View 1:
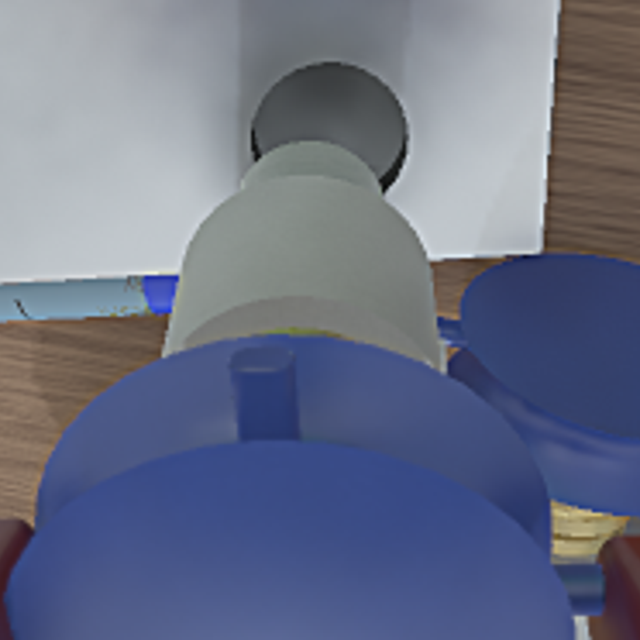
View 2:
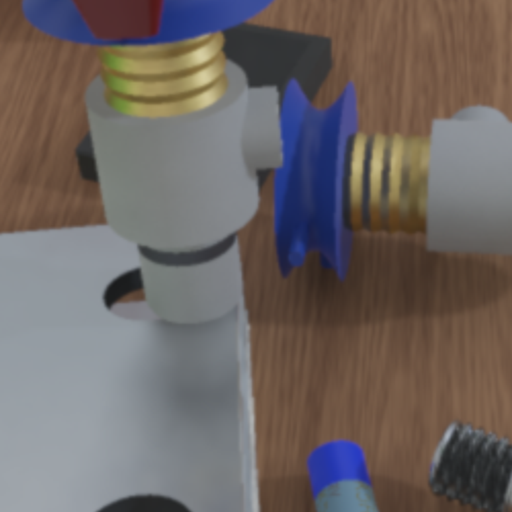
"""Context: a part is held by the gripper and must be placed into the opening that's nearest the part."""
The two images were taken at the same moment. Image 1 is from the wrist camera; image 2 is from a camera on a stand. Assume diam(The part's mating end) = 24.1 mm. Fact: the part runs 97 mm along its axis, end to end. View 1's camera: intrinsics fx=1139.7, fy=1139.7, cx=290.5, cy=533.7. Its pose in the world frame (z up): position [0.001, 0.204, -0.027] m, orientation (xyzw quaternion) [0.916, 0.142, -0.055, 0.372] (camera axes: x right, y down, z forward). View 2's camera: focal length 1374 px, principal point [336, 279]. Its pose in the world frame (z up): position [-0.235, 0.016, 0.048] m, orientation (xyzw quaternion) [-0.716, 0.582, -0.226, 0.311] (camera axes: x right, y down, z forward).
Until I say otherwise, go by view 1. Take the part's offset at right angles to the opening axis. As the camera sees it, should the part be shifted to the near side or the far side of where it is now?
the near side

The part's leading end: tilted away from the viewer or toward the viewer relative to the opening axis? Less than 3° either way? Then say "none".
none
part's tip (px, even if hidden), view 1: [310, 210]
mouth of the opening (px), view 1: [329, 142]
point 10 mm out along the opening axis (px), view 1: [328, 170]
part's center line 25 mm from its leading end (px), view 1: [306, 289]
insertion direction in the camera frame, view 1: [0.04, -0.67, 0.74]
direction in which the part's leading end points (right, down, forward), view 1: [0.04, -0.67, 0.74]
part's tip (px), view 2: [195, 296]
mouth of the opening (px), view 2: [151, 291]
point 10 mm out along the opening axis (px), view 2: [146, 258]
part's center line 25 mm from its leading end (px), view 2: [183, 211]
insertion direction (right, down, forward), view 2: [0.05, 0.82, 0.57]
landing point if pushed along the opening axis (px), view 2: [195, 296]
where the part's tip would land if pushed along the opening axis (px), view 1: [310, 210]
